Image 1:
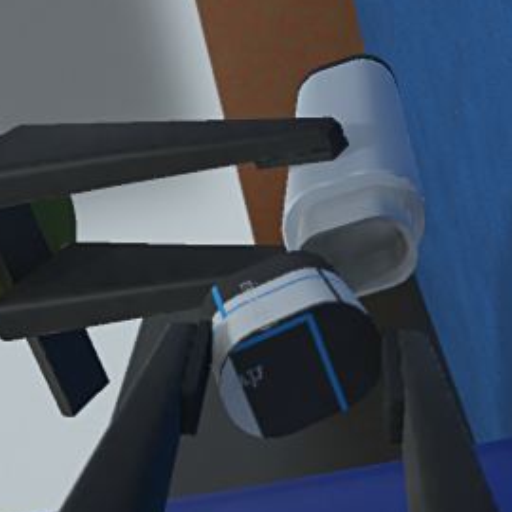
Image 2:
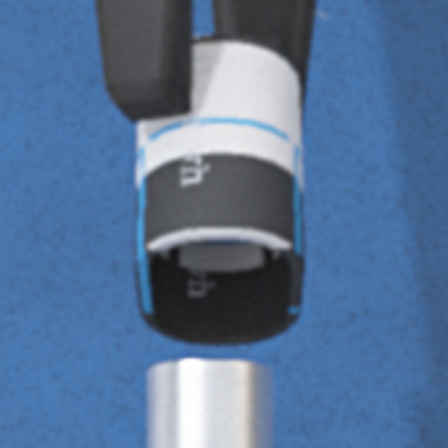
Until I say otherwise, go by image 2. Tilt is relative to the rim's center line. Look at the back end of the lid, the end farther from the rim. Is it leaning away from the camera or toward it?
Away
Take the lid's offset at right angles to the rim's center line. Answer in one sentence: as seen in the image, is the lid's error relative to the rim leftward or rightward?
Its error is rightward.
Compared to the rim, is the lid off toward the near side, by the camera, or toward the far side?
Toward the near side, 17.2 mm.
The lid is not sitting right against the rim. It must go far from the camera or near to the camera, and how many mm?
Far from the camera, by 17.2 mm.
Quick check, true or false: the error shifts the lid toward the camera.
True
